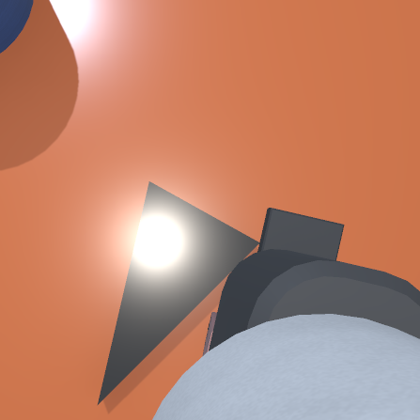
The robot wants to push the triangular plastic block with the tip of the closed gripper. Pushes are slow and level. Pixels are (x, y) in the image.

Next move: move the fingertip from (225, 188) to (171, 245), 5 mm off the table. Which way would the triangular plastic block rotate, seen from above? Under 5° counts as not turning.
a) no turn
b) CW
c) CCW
c
